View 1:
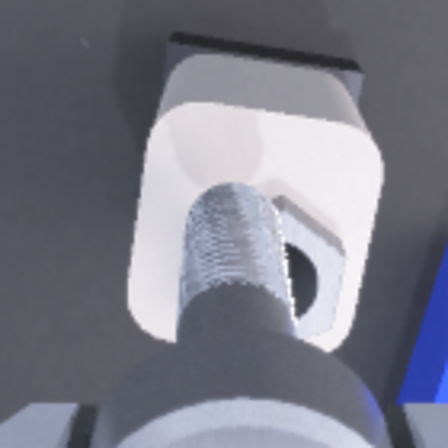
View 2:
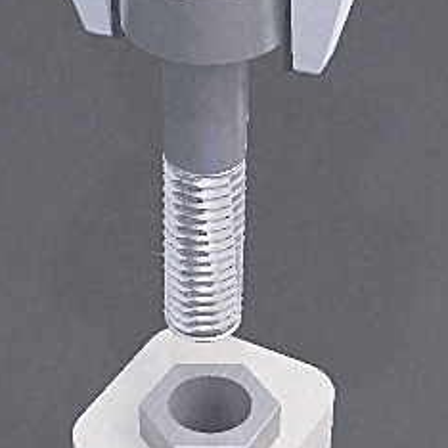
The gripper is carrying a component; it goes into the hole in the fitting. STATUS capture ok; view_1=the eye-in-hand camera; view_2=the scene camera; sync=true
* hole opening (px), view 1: (271, 284)
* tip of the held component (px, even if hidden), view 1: (232, 224)
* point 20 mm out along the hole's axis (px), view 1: (275, 322)
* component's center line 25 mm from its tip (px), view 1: (234, 271)
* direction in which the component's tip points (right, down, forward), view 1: [-0.02, -0.30, 0.95]
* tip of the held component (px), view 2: (202, 319)
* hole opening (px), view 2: (209, 404)
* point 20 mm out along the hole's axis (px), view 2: (210, 344)
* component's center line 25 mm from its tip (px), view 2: (203, 242)
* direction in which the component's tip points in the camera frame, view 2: [0.01, 0.71, 0.71]
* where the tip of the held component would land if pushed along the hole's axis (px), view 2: (202, 351)
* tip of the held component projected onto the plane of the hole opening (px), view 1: (232, 207)
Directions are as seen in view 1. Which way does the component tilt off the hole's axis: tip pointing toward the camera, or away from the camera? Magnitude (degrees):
1° toward
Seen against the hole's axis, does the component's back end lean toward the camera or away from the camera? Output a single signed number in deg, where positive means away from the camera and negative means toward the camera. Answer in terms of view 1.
1
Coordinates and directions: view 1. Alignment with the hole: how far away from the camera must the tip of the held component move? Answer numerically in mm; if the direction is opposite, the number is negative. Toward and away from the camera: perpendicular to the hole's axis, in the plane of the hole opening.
18.7
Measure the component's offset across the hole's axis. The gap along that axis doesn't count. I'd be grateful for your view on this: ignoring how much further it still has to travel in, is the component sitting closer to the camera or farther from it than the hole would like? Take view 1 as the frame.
closer
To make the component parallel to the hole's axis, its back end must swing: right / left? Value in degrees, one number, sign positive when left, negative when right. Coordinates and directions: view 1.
1
